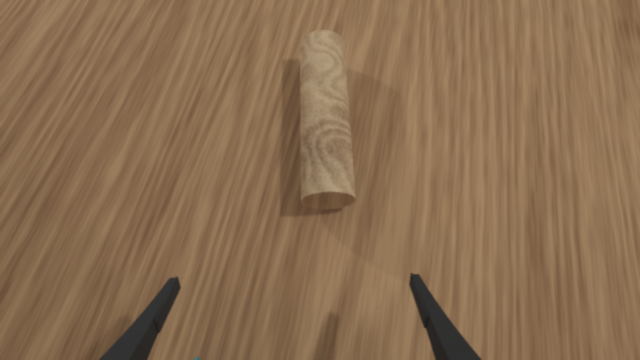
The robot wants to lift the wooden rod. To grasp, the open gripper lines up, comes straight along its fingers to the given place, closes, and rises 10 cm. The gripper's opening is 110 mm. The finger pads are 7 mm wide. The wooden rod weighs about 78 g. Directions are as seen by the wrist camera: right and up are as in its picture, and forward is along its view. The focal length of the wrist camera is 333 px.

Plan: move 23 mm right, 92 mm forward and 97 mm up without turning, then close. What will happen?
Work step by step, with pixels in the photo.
Open fingertips: (261, 115) and (406, 114)
Their height above the table: 11 mm
Way in: clear.
The fingers overlap it by 42 mm from their tips.
Width at the pads: 35 mm
Once gripped, the pads press on it head-on.
Weight: about 78 g
Center of mass: (325, 116)
The pads can hold that.
Answer: It's held firmly, and lifts cleanly.

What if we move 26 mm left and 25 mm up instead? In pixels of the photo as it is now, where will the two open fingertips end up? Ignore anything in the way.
(124, 229) and (355, 226)

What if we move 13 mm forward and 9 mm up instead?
(190, 256) and (402, 253)

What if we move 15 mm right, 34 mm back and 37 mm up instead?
(179, 212) and (473, 208)

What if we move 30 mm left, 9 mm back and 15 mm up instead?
(104, 254) and (349, 250)
